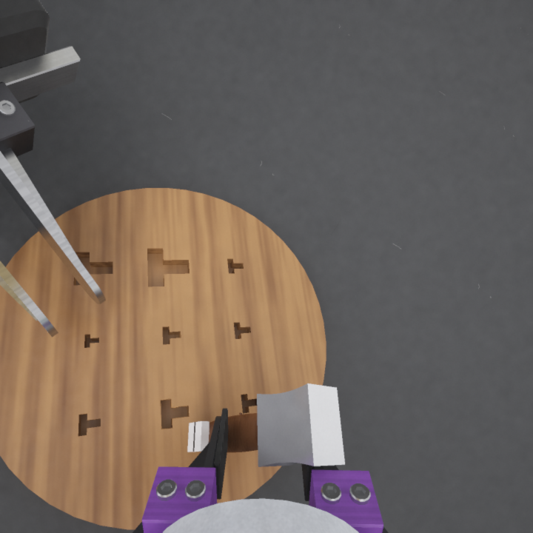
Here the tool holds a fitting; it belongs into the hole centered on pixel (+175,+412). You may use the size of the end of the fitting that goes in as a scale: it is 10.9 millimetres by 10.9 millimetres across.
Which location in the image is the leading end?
(198, 437)
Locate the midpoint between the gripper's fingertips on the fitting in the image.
(264, 424)
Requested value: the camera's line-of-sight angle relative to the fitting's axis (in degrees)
34°
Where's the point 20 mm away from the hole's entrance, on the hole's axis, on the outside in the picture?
(179, 411)
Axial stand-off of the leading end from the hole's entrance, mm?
Hard to tell when looking along the axis: probably 0 to 17 mm. A side view would help.
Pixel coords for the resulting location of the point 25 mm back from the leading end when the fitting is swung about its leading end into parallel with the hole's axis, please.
(207, 439)
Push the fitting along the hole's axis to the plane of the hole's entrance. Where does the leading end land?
(198, 437)
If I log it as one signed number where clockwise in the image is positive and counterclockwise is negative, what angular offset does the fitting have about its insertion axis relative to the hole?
8°
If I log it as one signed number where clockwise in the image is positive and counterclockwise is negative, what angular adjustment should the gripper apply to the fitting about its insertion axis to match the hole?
-8°
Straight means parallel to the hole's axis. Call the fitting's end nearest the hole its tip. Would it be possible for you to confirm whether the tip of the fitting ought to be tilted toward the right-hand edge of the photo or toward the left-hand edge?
It ought to be tilted toward the right-hand edge.
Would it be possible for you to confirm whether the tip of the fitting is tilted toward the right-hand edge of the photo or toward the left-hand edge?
It is tilted toward the left-hand edge.
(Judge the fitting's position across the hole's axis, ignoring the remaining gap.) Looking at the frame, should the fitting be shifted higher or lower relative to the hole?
Higher
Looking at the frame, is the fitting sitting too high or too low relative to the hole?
Too low
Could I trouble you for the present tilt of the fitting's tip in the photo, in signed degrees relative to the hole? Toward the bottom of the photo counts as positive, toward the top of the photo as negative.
+4°
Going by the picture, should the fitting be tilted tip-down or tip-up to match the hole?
tip-up
